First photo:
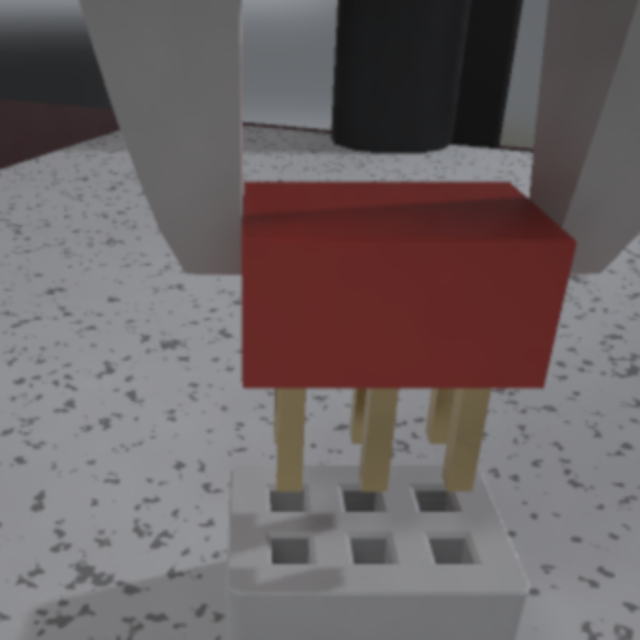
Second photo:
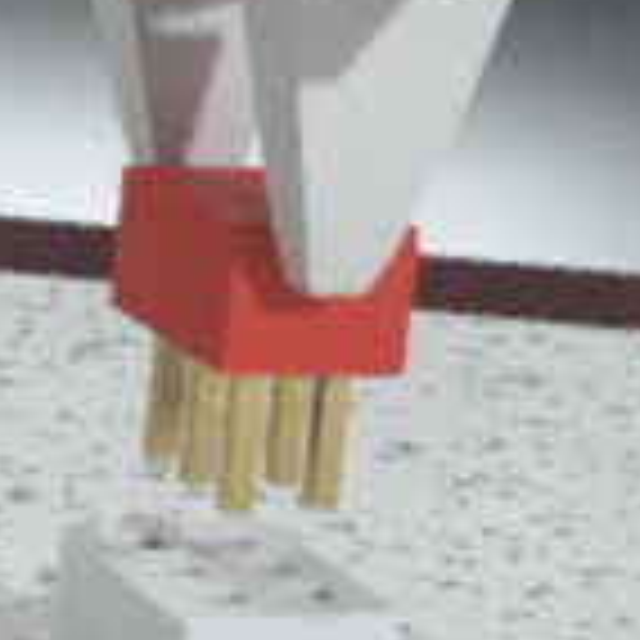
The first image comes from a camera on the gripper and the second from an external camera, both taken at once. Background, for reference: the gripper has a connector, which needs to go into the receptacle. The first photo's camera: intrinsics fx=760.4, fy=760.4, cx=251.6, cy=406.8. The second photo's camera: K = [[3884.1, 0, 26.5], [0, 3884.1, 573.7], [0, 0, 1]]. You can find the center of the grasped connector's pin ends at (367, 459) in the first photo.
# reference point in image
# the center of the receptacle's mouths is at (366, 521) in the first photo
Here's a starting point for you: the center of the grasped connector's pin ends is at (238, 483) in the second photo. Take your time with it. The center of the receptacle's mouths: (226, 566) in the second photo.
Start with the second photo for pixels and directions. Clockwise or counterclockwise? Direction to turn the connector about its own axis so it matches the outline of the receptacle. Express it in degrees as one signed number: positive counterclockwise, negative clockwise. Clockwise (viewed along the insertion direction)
0

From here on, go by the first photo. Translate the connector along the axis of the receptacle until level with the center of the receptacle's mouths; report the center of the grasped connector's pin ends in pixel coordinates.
(361, 518)

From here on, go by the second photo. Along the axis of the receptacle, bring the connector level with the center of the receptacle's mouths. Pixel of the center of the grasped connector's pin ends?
(230, 565)

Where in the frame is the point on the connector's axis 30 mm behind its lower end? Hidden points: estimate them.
(261, 257)

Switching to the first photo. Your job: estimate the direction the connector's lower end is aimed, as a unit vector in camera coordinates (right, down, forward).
[0.00, 0.86, 0.51]

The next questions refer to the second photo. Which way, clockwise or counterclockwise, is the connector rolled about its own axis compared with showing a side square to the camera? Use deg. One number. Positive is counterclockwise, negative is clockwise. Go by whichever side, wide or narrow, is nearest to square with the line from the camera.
26

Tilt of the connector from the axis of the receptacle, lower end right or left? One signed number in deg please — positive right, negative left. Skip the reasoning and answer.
0

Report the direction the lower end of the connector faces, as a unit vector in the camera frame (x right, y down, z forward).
[-0.08, 0.95, 0.29]

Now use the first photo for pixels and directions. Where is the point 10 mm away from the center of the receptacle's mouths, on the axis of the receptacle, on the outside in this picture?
(371, 469)

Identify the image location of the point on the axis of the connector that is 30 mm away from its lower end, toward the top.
(385, 268)

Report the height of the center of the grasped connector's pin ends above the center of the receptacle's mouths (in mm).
11.2 mm

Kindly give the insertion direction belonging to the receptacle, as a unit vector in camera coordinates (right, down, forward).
[0.00, 0.86, 0.52]

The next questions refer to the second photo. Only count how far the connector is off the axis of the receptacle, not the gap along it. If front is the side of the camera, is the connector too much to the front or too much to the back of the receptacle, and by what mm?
Too much to the back, 0.9 mm.

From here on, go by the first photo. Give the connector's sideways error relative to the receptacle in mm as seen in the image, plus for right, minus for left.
-0.7 mm
